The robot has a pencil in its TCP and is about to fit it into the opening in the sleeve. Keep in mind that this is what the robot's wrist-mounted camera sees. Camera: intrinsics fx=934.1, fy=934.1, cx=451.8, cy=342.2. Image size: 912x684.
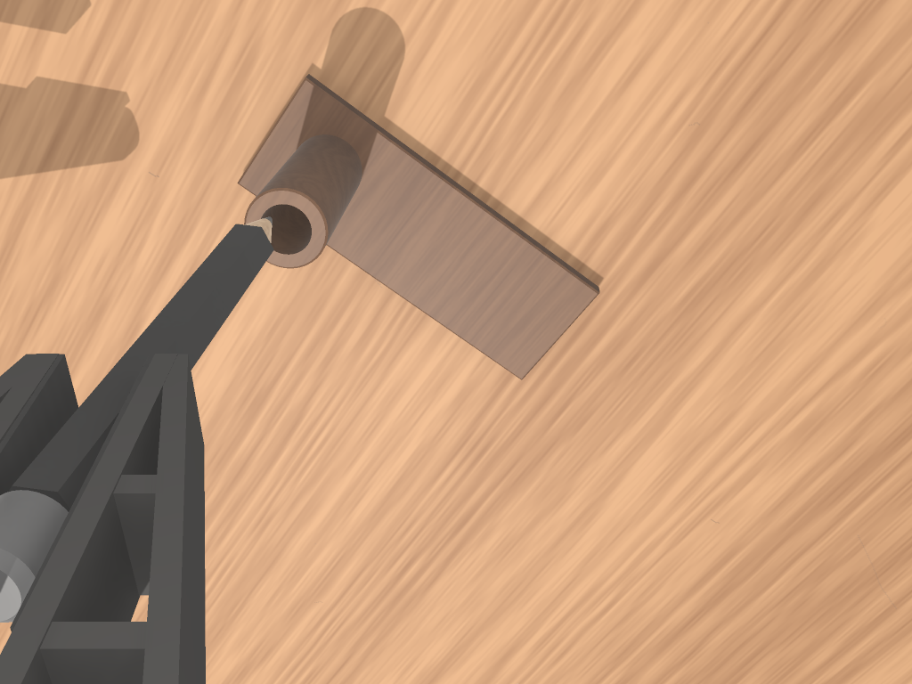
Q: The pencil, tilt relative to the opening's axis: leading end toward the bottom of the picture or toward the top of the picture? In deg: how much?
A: 0°

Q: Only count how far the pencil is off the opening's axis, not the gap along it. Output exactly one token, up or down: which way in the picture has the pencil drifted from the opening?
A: up

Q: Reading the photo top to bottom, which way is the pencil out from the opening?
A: Toward the top

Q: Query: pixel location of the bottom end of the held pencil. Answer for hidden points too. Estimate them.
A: [269, 219]

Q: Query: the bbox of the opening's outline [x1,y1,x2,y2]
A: [259, 204, 311, 254]

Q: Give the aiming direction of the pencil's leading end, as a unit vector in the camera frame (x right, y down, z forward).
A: [0.07, -0.44, 0.90]

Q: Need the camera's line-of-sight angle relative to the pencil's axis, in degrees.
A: 24

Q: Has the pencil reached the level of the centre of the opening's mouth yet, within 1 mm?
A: No

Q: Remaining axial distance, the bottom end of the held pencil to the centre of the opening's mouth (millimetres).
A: 10 mm

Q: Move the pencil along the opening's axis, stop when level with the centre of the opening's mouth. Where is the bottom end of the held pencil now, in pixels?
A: [284, 200]
